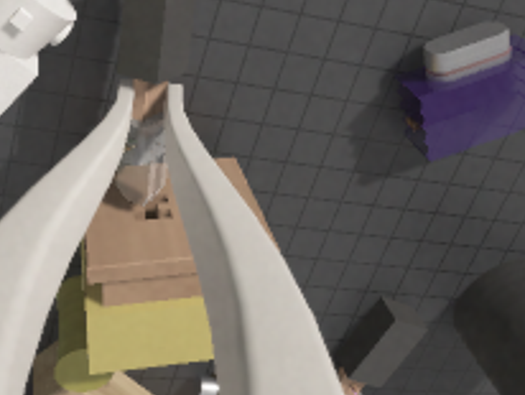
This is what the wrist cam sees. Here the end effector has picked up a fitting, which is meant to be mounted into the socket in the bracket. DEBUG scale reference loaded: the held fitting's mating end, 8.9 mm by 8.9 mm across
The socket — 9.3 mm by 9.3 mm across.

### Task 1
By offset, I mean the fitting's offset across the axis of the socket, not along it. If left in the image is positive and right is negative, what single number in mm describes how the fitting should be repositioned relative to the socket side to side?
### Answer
-2.9 mm

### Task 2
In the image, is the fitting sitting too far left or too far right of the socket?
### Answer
Left

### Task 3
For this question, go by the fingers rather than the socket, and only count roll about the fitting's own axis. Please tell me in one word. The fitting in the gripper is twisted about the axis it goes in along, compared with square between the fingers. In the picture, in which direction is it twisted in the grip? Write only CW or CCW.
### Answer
CW

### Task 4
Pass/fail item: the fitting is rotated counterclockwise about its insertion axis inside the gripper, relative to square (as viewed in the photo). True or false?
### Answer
False

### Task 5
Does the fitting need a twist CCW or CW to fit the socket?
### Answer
It needs a 40° twist CCW.

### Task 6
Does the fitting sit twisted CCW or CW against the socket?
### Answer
It sits twisted 40° CW.

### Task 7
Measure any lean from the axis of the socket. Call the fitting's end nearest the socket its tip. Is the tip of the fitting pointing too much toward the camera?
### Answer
Yes

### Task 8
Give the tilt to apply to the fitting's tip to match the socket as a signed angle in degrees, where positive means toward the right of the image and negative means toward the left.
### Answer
+6°
